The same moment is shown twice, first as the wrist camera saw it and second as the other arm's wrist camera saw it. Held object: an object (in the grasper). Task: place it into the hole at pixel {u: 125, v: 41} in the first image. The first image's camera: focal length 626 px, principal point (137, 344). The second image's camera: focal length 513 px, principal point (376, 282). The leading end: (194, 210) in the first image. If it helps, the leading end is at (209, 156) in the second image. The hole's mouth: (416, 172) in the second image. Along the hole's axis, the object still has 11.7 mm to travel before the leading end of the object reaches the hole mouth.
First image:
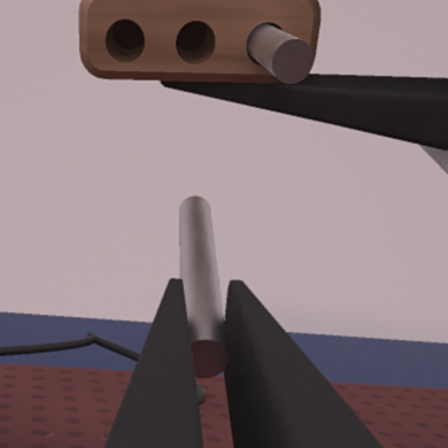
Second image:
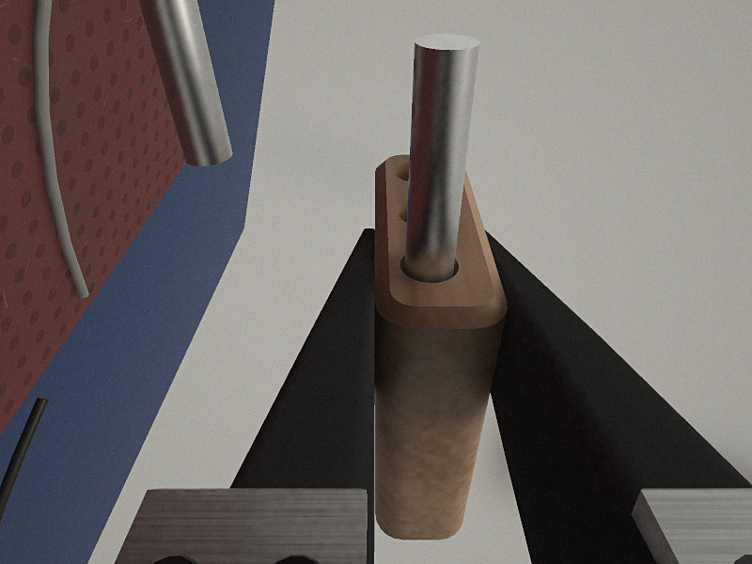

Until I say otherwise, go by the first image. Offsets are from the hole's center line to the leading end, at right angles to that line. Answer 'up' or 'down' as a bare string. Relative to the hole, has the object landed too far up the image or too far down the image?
down
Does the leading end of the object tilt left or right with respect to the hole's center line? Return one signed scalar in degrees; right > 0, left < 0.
1
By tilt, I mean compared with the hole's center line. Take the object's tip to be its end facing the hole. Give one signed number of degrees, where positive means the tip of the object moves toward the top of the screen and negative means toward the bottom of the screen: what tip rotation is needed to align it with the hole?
-3
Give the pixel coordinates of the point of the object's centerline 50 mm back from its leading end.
(201, 314)
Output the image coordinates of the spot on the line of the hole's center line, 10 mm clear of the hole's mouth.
(123, 45)
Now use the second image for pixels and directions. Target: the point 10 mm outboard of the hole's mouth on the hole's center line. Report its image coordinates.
(418, 125)
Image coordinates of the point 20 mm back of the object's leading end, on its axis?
(175, 26)
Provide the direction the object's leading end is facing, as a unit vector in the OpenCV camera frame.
[0.05, 0.80, 0.60]
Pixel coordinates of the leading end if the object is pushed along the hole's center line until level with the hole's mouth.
(221, 216)
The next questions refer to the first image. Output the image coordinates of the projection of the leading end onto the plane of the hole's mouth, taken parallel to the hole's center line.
(192, 196)
